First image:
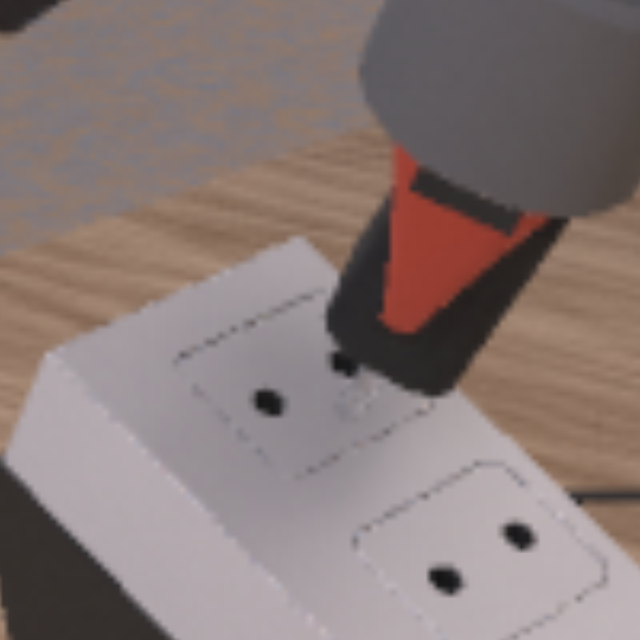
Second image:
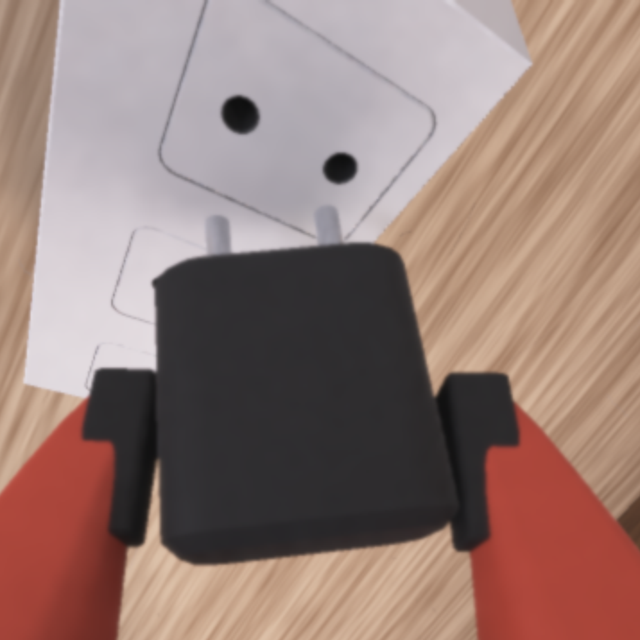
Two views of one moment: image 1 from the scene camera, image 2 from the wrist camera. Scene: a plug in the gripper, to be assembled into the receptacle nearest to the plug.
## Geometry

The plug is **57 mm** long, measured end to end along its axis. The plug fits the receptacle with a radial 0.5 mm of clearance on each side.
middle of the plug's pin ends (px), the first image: (358, 381)
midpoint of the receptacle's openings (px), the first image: (307, 382)
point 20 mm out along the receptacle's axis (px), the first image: (344, 305)
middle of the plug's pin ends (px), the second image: (271, 217)
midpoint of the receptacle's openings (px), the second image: (292, 143)
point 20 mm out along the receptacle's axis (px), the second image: (290, 229)
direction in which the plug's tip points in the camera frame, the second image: [-0.11, -0.94, 0.33]
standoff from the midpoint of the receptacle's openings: 8.5 mm
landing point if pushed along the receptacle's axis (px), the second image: (273, 183)
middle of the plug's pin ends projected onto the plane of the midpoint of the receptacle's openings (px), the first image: (342, 414)

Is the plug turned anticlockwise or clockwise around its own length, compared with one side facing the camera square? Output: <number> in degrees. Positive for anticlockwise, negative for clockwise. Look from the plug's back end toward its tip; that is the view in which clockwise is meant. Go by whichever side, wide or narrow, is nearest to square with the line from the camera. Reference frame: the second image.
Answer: -3

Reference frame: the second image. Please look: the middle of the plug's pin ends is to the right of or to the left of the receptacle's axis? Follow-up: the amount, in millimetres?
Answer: left, 3.2 mm

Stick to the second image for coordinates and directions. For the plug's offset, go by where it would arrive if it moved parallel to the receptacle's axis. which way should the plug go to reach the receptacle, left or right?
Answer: right

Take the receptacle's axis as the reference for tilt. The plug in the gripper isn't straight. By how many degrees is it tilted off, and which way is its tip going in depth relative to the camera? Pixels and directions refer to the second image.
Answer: 6°, tip toward the camera

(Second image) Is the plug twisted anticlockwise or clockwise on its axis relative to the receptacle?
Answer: anticlockwise

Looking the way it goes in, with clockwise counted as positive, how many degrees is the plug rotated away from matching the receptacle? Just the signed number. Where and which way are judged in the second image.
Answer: -29

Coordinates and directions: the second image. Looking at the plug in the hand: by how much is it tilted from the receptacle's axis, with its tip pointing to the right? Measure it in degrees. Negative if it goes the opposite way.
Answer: -8

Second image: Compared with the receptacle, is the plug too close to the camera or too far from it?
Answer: Too far

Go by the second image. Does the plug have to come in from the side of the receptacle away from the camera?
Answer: Yes

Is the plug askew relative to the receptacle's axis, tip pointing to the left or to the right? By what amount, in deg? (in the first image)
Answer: left, 7°

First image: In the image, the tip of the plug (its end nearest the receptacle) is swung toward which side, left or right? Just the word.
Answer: left
